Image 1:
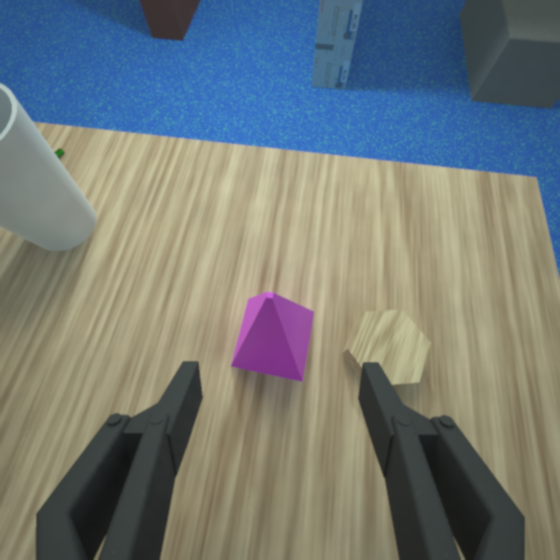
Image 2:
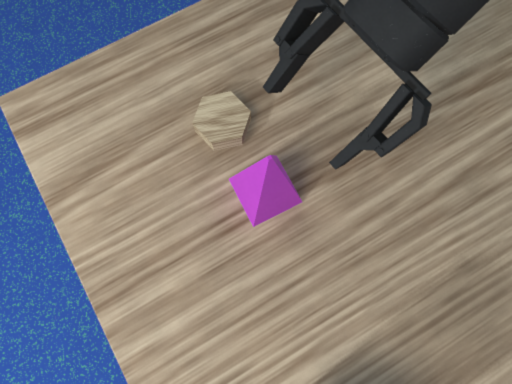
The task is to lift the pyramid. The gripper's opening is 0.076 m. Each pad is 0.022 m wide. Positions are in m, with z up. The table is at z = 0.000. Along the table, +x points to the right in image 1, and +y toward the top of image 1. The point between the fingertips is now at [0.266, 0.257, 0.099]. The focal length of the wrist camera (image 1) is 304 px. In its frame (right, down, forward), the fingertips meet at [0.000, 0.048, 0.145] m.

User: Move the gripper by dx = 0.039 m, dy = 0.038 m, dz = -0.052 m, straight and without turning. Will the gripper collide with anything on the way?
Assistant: Yes.

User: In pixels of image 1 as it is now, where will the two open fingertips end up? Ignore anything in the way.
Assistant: [281, 328] and [393, 328]

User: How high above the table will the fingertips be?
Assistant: 0.047 m

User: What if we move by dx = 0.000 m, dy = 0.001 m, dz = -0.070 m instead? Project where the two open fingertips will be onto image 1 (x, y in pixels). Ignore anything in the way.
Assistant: [225, 387] and [335, 388]

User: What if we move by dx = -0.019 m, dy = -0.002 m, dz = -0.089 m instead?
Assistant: [204, 393] and [306, 394]

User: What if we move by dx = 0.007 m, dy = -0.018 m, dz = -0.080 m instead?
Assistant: [235, 416] and [344, 417]

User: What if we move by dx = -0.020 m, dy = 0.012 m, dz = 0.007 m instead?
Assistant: [158, 352] and [319, 353]
